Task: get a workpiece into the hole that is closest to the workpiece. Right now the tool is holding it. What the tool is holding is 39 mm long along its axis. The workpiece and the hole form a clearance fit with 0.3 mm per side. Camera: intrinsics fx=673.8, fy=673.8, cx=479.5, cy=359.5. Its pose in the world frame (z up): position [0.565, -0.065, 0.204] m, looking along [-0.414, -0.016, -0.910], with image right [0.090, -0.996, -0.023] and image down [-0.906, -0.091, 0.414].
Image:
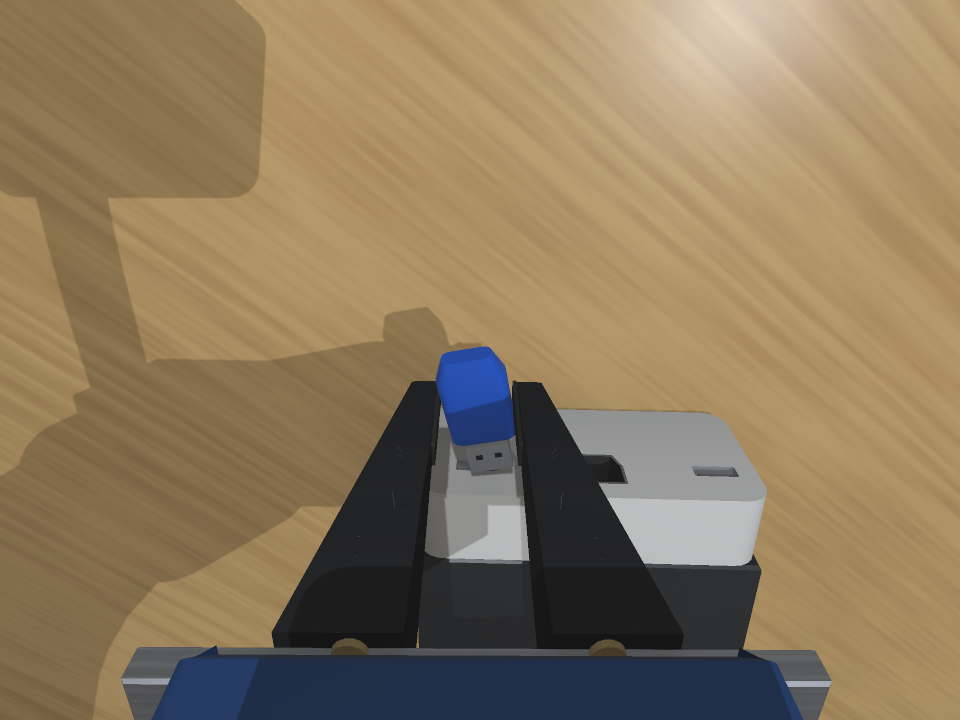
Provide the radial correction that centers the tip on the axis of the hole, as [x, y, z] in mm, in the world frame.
[-0.3, 4.1, -5.9]
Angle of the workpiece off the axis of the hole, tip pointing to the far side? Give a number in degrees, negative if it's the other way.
+13.1
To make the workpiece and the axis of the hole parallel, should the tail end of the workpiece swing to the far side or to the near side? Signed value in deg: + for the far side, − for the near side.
+13.1
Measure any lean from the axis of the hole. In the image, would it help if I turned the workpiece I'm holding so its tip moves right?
No
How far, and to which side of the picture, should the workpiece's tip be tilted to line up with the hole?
10.6° to the left
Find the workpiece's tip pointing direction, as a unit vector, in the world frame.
[-0.94, -0.26, -0.22]
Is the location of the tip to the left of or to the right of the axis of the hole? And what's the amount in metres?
0.004 m right
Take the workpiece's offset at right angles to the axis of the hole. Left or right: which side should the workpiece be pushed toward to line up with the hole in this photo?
left
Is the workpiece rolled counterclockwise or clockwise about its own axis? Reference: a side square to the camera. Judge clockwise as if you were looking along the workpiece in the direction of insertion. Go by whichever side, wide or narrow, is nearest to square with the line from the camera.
Clockwise
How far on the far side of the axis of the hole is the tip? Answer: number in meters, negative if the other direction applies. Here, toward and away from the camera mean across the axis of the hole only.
-0.006
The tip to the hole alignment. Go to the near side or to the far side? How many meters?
0.006 m to the far side
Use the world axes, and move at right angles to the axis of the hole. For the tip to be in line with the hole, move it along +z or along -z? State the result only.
-z
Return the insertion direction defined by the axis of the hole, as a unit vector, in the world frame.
[-1.00, -0.08, 0.00]
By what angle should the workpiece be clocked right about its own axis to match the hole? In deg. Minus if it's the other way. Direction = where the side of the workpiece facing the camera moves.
-1.7
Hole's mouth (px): (477, 465)
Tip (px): (492, 464)
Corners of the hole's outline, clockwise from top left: (456, 460), (499, 461), (499, 471), (456, 470)
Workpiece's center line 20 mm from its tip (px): (479, 412)
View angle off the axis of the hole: 56.6°
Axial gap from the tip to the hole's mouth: 0.004 m
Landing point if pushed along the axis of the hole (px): (491, 477)
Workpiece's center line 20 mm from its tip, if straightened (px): (493, 402)
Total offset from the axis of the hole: 0.007 m
